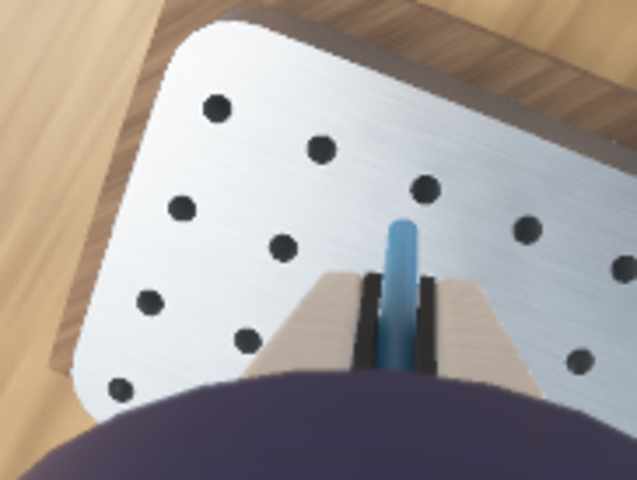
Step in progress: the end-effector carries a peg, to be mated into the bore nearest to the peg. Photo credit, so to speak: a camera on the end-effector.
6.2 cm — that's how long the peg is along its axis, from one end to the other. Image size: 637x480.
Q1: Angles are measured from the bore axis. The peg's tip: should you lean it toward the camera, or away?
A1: away
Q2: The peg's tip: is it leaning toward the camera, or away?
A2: toward
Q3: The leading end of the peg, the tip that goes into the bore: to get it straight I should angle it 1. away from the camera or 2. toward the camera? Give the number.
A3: 1
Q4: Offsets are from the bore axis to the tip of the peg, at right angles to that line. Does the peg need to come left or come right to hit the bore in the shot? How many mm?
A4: Right, 3.4 mm
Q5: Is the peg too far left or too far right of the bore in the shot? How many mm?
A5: Left, 3.4 mm
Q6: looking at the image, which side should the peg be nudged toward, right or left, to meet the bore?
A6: right
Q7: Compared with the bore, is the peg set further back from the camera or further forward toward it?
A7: Further back
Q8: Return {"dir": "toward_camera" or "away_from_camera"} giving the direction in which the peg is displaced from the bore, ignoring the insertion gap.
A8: {"dir": "away_from_camera"}
